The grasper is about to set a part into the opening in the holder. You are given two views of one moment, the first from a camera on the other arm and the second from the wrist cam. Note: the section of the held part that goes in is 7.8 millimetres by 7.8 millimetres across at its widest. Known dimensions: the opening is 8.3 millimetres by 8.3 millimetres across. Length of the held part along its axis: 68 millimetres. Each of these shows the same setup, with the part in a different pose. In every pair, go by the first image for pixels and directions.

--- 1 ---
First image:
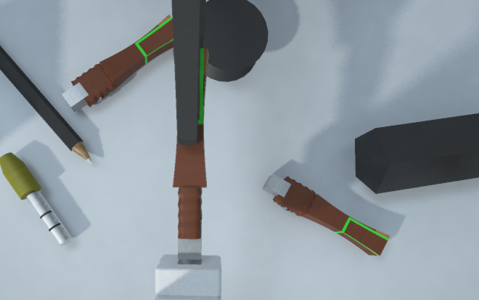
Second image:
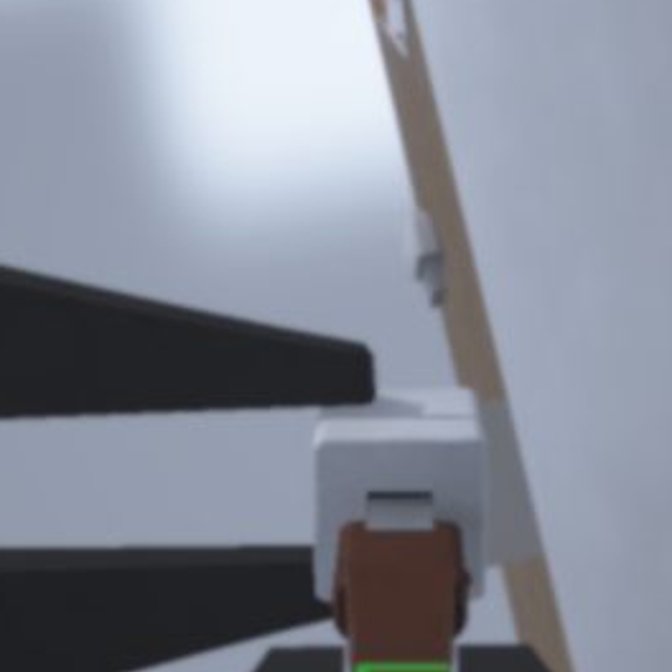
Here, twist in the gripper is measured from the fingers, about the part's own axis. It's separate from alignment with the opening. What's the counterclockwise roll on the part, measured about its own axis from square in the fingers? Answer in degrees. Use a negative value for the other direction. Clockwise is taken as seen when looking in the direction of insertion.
0
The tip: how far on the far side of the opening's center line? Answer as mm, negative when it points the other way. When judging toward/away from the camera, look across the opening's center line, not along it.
0
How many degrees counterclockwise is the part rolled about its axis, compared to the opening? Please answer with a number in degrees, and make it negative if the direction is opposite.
0
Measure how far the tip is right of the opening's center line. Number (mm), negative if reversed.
0
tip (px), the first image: x=189, y=257
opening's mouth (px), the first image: x=189, y=261

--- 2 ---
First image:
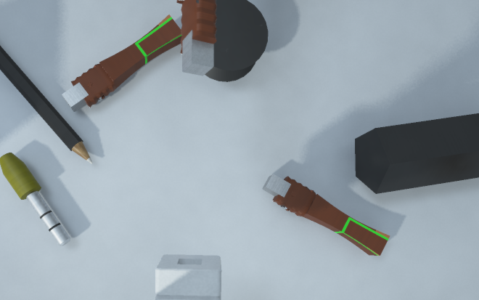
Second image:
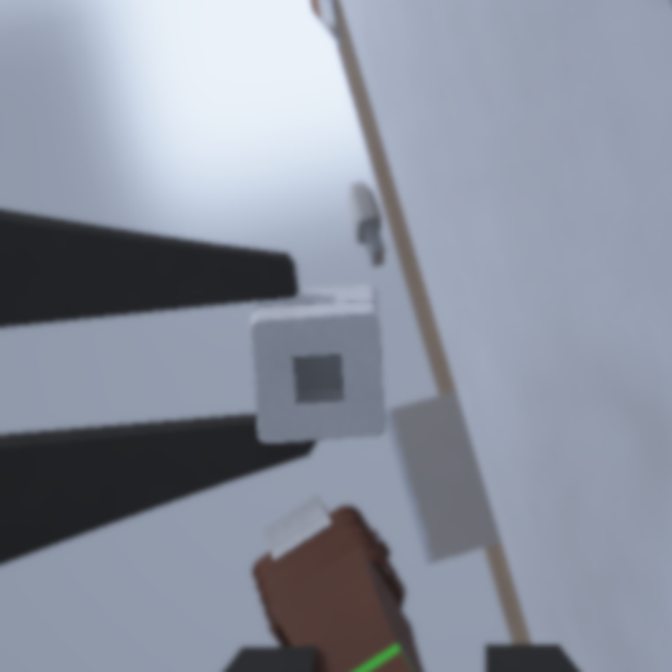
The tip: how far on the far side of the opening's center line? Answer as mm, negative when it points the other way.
0
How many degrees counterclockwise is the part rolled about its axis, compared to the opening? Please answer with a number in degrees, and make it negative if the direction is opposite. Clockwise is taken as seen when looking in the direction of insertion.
27
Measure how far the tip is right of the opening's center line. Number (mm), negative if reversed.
2
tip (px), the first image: x=197, y=69
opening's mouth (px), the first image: x=189, y=261

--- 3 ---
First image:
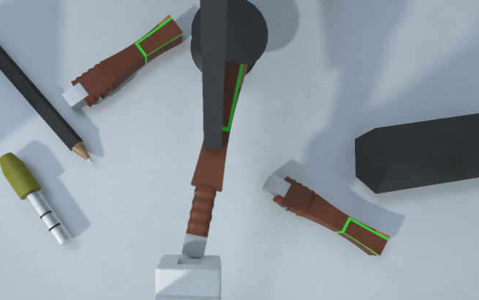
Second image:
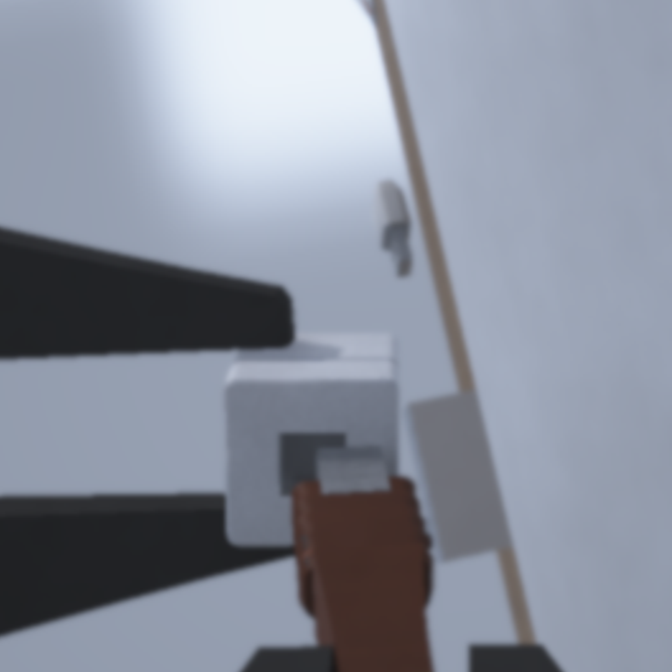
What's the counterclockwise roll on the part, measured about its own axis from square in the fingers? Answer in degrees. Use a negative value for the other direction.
-1
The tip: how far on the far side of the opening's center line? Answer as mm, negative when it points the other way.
4
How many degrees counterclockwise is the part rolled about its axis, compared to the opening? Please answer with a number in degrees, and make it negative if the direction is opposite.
0
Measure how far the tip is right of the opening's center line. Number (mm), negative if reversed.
1
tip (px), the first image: x=192, y=255
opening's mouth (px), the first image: x=189, y=261

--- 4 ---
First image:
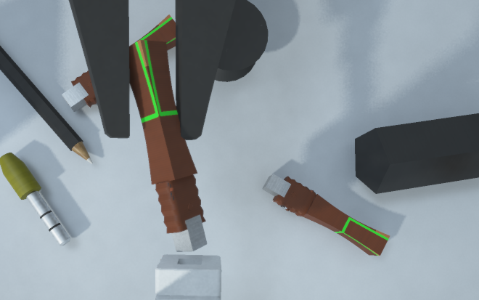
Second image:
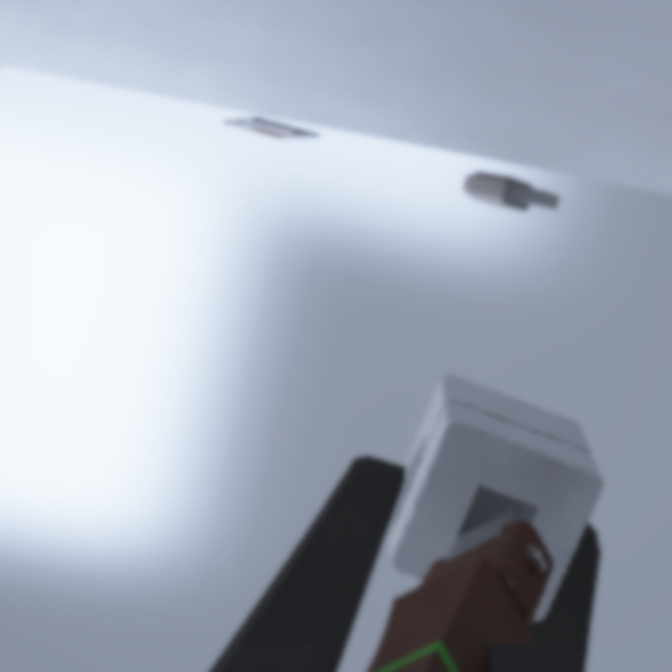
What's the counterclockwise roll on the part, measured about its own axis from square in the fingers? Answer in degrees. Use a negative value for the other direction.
30
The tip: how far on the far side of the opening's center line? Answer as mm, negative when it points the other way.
-1
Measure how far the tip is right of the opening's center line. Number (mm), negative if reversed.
1
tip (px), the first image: x=191, y=248
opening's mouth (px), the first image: x=189, y=261
